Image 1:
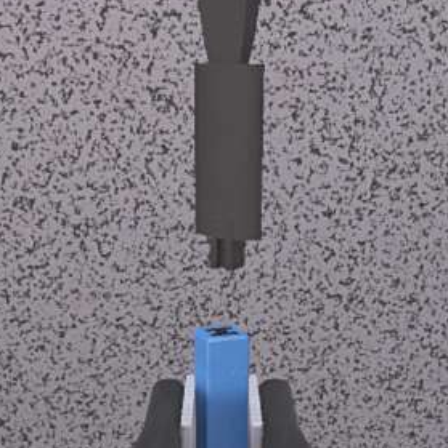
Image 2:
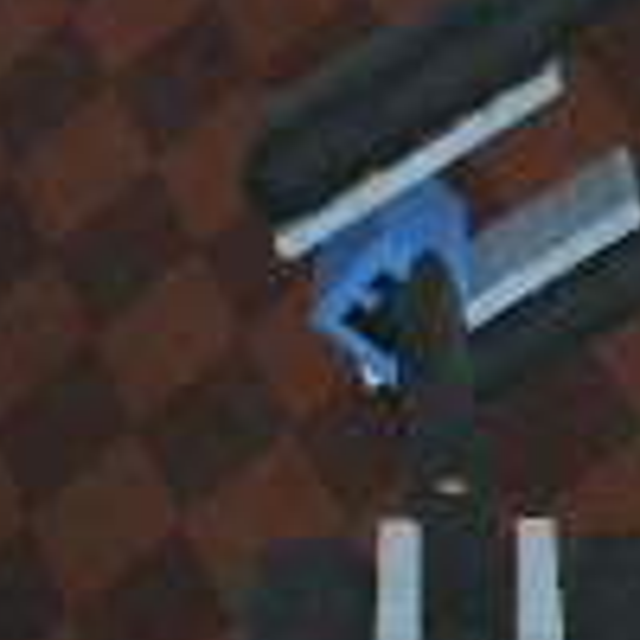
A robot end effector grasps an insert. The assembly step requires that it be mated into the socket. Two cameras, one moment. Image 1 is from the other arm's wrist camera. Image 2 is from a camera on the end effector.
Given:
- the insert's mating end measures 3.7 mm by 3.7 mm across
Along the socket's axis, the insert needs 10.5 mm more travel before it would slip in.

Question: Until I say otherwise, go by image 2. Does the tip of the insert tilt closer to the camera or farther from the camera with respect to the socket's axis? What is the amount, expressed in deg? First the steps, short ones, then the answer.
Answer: If it were straight, the insert would be seen about 16° from end-on
It's seen about 15° from end-on
Its rear end leans 16 - 15 = 1° closer to the camera, so its tip points farther from the camera
=> Farther, 1°

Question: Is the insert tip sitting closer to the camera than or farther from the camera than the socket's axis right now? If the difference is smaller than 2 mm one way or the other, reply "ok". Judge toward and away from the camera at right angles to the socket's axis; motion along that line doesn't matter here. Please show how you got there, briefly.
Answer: Image 2: tip at (428, 322), socket at (388, 314)
Image 1: tip at (227, 267), socket at (221, 331)
Let g be the gap along the axis, d the offset away from image 2's camera, and s the offset to the right in image 2
s ≈ 2.3 mm
In image 2 it looks 0.3 mm out along the axis: 0.28 g + 0.96 d - 0.02 s = 0.3
In image 1 it looks 9.2 mm out along the axis: 0.96 g + 0.16 d - 0.23 s = 9.2
Solving: g = 10.6 mm, d = -2.7 mm
=> Closer

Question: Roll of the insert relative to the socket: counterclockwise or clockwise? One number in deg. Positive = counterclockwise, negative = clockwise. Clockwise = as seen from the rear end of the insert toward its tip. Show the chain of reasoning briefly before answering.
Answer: Across its tip, its midline runs from (395, 323) to (461, 322)
Matched to the socket, that would run from (402, 302) to (454, 342)
So it's rolled about 40° counterclockwise
=> 40

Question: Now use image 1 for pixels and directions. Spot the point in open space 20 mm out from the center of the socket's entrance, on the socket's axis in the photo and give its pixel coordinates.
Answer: (221, 197)

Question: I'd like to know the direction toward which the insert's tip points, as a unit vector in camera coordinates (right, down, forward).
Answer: [0.00, 0.95, 0.31]

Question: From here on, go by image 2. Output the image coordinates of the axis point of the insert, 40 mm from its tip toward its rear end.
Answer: (451, 555)

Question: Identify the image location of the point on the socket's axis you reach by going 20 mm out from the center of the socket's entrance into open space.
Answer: (382, 419)

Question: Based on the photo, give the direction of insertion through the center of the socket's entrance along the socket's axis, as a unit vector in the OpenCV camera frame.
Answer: [-0.04, -0.30, 0.95]

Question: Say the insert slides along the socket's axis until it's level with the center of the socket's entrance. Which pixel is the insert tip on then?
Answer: (429, 272)

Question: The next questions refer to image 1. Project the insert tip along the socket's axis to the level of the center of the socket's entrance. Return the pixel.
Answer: (227, 338)
